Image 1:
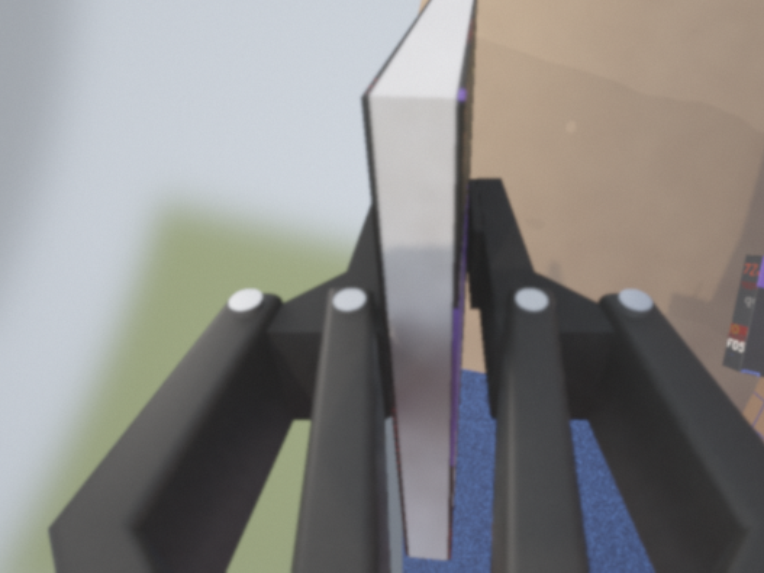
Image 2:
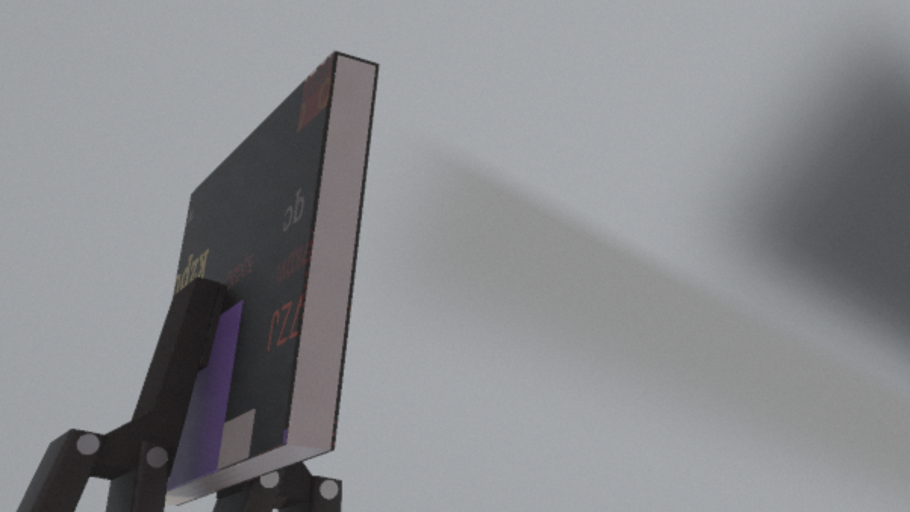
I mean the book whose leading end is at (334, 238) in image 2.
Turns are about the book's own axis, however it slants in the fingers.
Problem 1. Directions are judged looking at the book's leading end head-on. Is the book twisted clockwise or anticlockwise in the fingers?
Anticlockwise
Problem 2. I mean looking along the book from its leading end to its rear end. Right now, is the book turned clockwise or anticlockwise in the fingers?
Anticlockwise
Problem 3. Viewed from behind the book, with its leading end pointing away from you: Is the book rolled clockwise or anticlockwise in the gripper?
Clockwise
